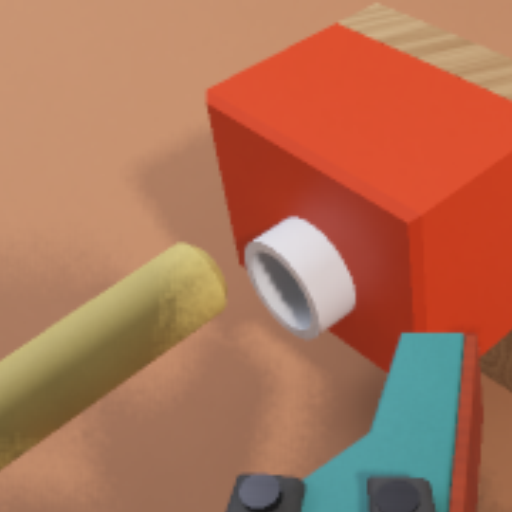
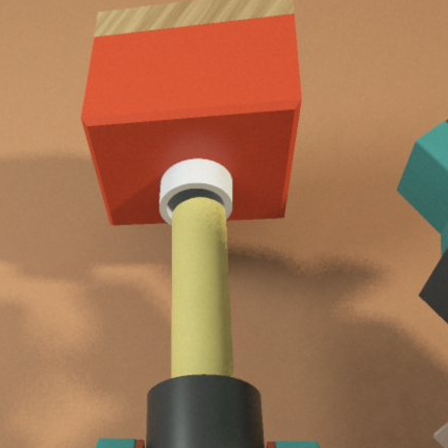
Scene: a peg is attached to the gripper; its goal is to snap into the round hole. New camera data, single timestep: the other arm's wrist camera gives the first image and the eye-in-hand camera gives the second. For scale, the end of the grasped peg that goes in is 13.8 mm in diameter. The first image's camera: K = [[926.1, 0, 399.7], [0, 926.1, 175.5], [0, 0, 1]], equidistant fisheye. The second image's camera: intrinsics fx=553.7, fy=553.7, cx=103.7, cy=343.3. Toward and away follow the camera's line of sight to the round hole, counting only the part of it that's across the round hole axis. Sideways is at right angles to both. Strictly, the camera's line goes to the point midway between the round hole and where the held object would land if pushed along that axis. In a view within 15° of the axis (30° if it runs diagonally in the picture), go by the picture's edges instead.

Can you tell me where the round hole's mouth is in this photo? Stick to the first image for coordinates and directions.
[280, 291]
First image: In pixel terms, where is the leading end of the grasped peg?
[208, 271]
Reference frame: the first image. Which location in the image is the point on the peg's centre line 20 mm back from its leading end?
[114, 336]
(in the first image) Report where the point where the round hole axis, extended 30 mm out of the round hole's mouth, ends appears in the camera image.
[152, 378]
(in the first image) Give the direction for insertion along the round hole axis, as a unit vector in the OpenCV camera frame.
[0.70, -0.46, 0.55]
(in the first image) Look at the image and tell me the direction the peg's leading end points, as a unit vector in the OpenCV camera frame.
[0.67, -0.48, 0.57]
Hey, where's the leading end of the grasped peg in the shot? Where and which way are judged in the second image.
[198, 209]
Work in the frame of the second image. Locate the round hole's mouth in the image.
[195, 208]
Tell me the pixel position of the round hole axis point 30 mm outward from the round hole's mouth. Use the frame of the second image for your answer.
[192, 293]
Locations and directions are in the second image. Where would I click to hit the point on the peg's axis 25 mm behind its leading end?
[200, 290]
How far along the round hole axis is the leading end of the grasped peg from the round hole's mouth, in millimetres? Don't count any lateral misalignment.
14.8 mm
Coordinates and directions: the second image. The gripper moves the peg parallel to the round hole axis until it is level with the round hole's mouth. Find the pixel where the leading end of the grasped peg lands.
[199, 167]
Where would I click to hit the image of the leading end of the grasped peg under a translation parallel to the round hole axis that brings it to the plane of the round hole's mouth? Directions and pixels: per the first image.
[275, 228]
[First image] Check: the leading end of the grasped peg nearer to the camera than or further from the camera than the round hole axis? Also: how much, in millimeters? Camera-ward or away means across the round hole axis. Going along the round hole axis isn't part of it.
13.3 mm nearer
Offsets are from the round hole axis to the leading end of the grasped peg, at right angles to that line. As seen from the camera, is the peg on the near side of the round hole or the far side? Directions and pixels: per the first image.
near
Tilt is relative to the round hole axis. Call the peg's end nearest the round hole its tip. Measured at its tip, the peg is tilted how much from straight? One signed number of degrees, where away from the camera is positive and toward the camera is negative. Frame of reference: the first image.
+2°
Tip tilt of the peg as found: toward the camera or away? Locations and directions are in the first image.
As found, the tip is tilted 2° away from the camera.
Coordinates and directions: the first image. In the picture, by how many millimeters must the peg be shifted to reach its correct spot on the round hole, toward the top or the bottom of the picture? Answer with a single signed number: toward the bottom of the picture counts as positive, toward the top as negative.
+10.0 mm
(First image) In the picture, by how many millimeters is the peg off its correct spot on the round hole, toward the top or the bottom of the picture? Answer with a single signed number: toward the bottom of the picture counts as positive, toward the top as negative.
-10.0 mm
